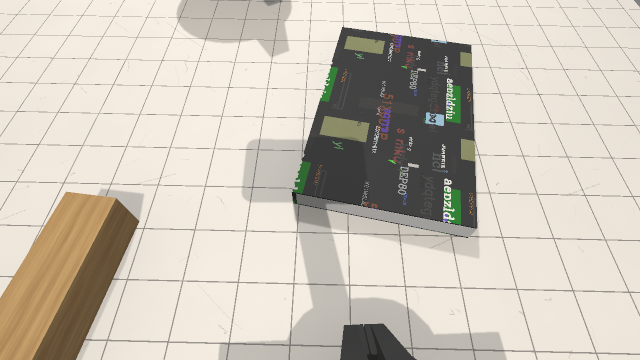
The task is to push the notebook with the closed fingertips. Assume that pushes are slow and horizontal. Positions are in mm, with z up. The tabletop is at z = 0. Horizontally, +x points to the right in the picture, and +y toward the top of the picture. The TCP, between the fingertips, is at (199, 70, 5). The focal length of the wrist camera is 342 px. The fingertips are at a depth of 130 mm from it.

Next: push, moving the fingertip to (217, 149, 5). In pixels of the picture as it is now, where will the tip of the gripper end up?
(387, 164)

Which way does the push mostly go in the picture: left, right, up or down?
up

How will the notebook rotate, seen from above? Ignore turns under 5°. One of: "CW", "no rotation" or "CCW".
no rotation
